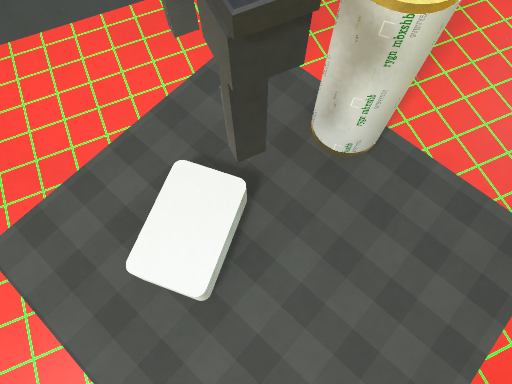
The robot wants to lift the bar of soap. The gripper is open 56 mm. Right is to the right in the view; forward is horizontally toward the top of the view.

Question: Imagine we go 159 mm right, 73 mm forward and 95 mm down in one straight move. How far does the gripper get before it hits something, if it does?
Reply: About 84 mm
